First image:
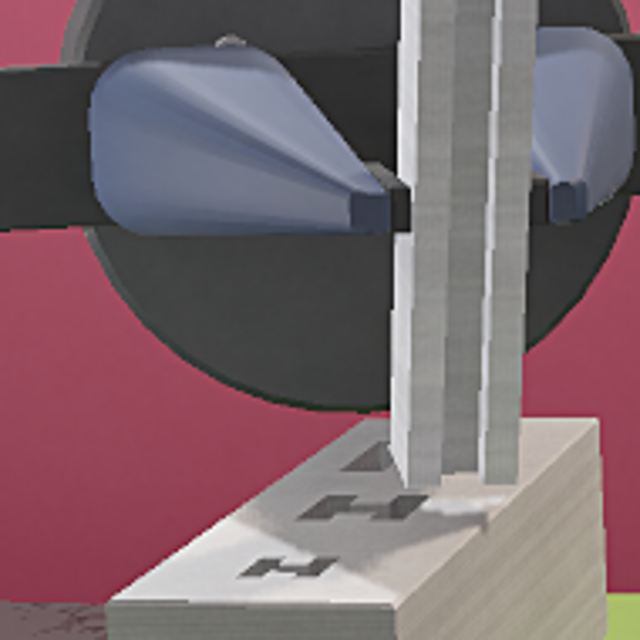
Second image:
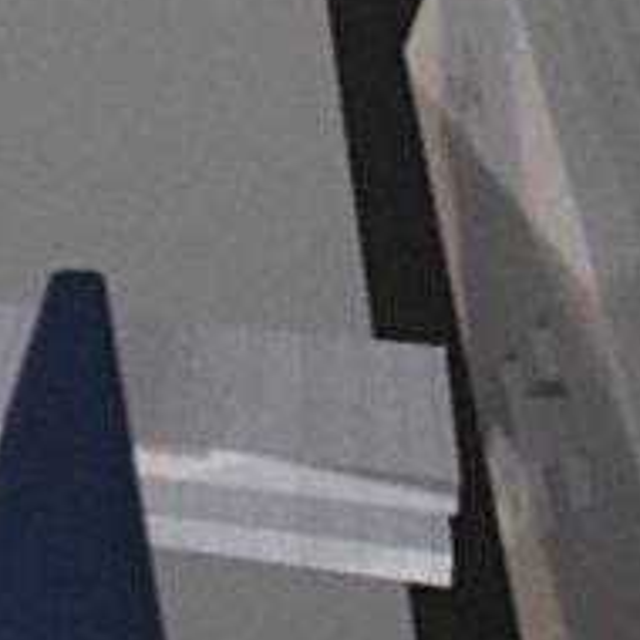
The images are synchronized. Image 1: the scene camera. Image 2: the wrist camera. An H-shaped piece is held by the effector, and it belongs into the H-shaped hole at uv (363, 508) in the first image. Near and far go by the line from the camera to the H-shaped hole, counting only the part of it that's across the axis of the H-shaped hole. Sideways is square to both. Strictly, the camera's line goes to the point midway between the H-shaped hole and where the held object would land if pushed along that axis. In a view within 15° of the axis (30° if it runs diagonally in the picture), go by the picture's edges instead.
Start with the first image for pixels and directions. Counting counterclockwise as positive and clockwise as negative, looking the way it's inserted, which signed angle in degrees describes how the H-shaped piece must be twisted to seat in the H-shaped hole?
-24.5°

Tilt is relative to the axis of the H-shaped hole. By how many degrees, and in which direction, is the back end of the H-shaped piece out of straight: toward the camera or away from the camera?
9.2°, toward the camera

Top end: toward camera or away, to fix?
away

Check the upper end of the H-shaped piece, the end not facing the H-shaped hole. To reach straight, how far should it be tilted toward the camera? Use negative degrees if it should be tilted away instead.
-9.2°

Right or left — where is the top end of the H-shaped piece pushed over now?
It is pushed over to the right.

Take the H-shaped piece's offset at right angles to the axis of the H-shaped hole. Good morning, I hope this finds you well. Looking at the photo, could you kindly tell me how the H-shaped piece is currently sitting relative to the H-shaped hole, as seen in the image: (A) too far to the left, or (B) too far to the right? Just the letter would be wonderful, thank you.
B

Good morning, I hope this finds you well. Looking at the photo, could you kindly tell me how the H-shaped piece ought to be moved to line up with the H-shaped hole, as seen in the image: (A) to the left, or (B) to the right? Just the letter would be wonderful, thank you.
A

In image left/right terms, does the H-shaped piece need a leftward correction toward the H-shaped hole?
Yes

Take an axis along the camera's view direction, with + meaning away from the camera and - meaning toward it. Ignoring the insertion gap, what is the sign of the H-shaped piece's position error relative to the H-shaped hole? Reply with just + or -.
-

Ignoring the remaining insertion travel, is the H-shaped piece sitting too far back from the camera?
No.

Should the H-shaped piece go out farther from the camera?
Yes
